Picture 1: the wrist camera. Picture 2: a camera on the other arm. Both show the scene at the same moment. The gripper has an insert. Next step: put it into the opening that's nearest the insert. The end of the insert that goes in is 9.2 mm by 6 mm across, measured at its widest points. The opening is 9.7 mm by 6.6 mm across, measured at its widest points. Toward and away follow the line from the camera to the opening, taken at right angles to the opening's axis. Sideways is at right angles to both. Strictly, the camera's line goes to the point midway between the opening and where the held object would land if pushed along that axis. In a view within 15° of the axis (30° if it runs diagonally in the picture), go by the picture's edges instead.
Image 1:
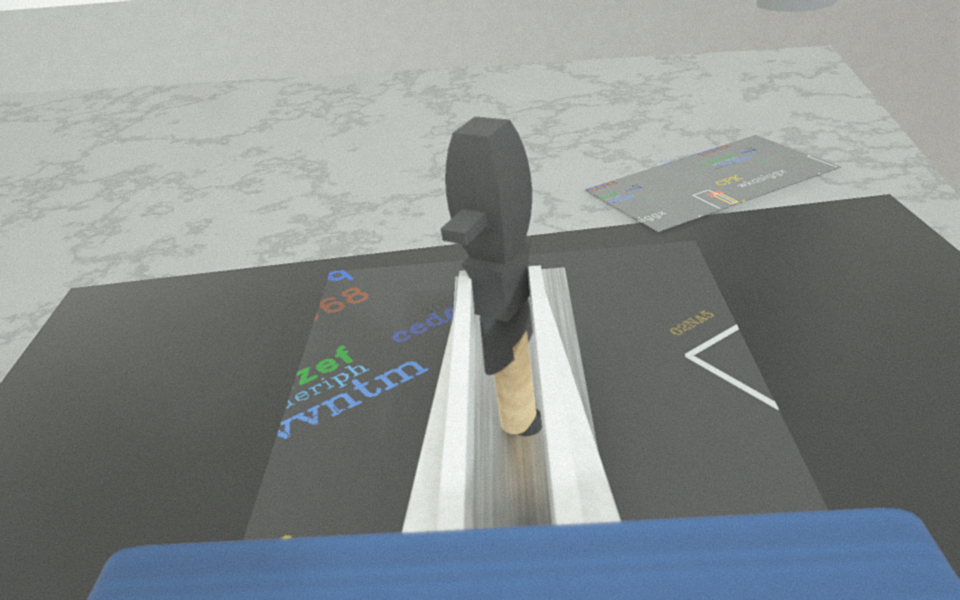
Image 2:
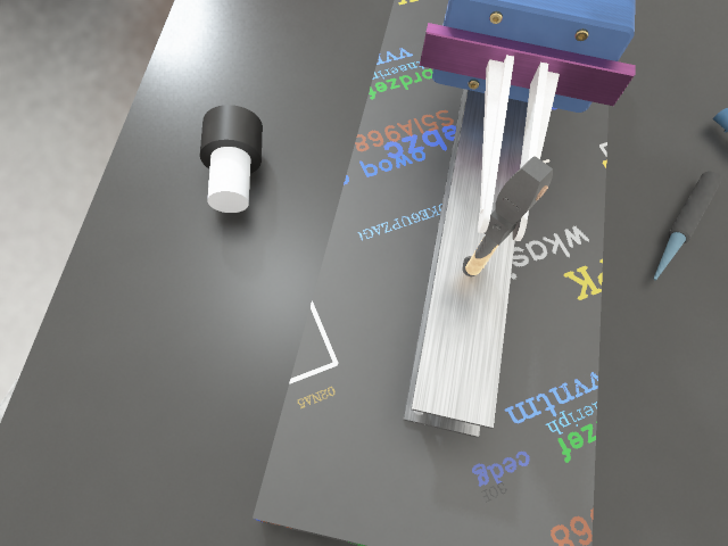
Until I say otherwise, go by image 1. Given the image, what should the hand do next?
Turn the insert 30.2 degrees counterclockwise, as seen from its rear end. Move the insert 2 mm right. Then push it straight in.
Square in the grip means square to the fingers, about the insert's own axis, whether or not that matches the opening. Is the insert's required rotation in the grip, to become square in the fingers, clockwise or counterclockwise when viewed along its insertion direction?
Counterclockwise
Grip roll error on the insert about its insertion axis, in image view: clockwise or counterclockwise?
clockwise
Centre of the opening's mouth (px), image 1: [526, 421]
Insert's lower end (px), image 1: [518, 420]
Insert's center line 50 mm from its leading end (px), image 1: [492, 213]
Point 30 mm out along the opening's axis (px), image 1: [516, 303]
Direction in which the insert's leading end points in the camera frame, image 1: [0.12, 0.83, 0.55]
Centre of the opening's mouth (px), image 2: [470, 266]
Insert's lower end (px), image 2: [474, 267]
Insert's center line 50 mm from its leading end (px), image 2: [518, 199]
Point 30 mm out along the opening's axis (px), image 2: [491, 230]
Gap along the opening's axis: 0 mm
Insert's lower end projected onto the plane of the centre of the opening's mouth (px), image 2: [474, 267]
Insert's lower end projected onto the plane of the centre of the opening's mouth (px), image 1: [518, 421]
